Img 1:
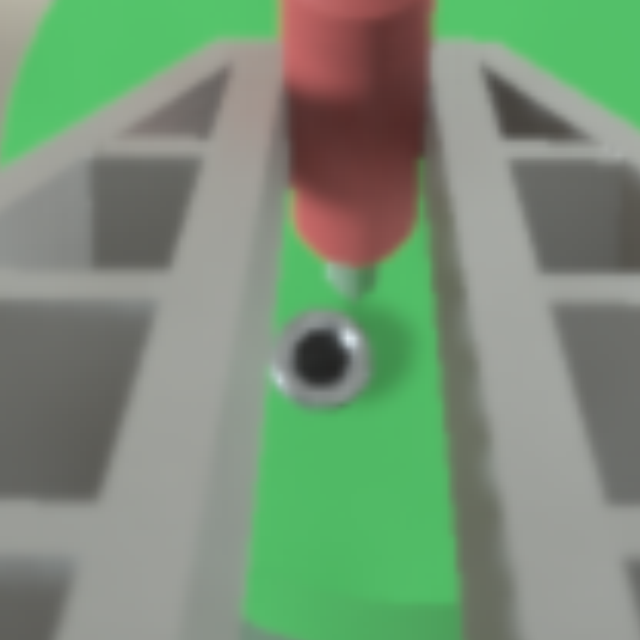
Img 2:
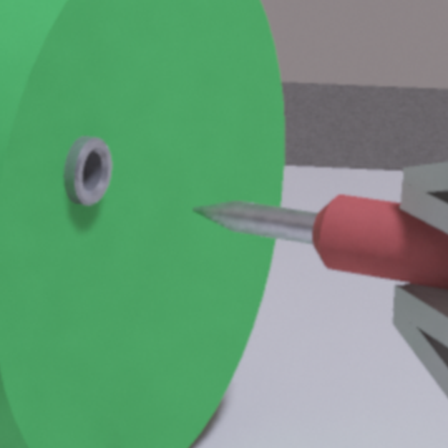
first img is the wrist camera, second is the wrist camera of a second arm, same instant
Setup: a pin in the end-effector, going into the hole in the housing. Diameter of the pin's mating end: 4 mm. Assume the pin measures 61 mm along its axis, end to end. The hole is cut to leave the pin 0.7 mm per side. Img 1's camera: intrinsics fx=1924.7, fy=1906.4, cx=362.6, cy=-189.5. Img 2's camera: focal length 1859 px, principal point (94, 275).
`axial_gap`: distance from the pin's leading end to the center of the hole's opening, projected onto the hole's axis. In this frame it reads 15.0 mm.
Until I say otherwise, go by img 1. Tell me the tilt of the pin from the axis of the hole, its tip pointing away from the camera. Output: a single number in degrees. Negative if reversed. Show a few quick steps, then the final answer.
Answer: If it were straight, the pin would be seen about 19° from end-on
It's seen about 19° from end-on
Its rear end leans 19 - 19 = 0°
Final answer: 0
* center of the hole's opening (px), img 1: (321, 354)
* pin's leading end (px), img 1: (354, 298)
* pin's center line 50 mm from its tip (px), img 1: (357, 20)
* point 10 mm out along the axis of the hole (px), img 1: (319, 317)
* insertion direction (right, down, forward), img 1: [-0.01, 0.56, 0.83]
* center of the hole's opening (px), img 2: (95, 171)
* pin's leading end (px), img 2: (193, 209)
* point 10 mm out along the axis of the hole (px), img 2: (160, 181)
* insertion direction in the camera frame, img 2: [-0.85, -0.16, 0.51]
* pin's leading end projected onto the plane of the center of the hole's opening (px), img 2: (94, 193)
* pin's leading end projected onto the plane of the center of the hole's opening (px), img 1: (353, 355)
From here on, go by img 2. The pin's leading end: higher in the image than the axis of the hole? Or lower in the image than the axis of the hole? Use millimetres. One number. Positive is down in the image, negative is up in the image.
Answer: 2.8
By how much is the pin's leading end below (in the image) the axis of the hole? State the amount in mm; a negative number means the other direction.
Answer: 2.8
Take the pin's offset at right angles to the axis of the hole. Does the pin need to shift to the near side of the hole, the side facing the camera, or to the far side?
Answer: near
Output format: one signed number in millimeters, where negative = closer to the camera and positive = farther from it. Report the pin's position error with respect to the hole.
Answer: 0.7
